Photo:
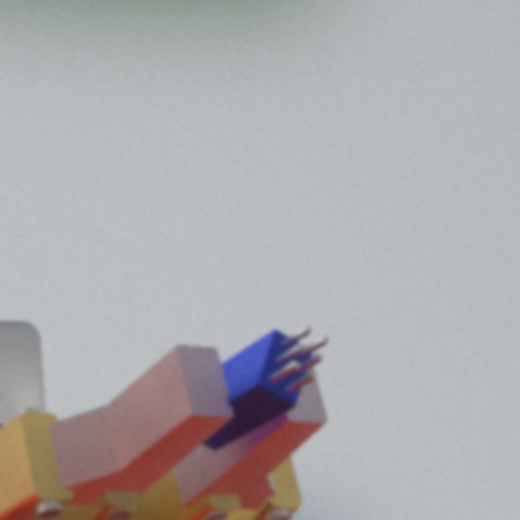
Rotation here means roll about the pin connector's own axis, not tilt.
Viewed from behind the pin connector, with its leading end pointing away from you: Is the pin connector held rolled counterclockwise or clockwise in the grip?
Counterclockwise
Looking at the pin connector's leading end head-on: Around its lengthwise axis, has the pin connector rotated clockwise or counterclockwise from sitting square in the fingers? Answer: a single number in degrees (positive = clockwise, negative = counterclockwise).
27
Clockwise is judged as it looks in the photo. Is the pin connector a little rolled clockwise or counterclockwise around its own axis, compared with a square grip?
Clockwise
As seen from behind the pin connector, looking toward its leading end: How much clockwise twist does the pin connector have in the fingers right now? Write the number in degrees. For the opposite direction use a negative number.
-27
